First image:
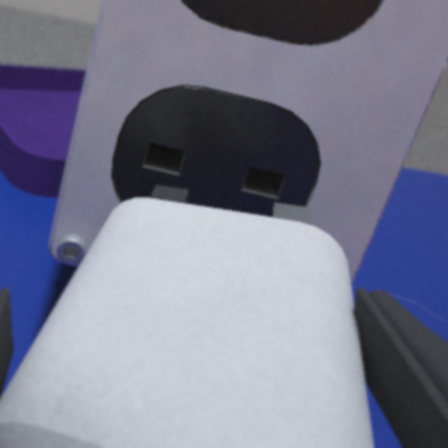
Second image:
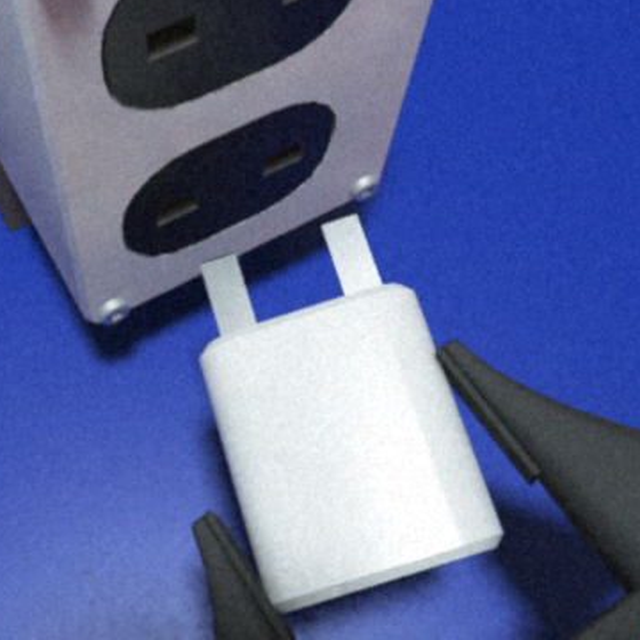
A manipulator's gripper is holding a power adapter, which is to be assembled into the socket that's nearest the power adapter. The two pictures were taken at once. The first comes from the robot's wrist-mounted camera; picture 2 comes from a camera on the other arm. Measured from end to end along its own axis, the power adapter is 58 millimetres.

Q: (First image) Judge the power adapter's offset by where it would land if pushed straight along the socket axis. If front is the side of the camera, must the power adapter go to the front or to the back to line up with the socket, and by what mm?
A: To the front, 0.7 mm.
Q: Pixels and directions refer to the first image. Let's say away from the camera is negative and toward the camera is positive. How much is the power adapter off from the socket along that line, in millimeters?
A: -0.7 mm
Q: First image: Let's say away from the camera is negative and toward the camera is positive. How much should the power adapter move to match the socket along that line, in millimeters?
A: +0.7 mm
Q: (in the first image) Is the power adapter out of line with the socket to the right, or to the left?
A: right
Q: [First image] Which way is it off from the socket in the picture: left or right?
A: Right
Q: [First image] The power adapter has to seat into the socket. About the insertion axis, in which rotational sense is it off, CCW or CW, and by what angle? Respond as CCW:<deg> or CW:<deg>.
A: CCW:13
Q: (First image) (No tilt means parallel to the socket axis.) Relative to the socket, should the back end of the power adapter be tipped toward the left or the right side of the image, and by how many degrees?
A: Toward the right side, 15 degrees
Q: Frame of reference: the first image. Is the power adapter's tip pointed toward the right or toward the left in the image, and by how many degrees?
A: Toward the right, 15°
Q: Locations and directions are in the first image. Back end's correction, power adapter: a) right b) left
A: a
